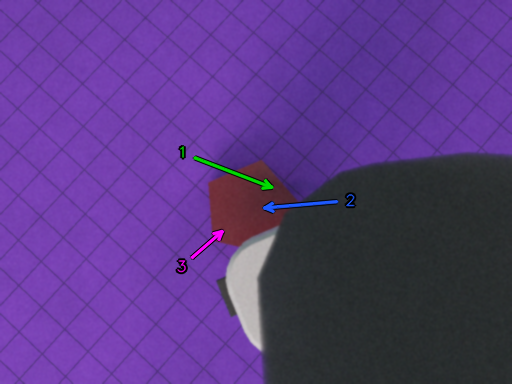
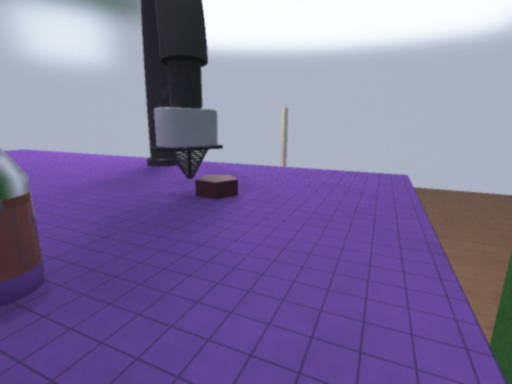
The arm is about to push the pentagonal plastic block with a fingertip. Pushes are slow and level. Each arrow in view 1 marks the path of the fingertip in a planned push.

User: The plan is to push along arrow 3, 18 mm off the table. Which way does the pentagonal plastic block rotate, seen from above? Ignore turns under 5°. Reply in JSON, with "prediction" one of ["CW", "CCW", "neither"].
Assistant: {"prediction": "neither"}
